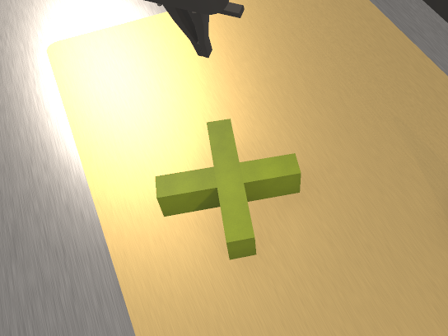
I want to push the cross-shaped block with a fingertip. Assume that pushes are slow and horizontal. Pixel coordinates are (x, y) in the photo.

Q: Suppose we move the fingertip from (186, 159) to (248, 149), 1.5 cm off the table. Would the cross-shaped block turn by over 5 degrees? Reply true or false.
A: true
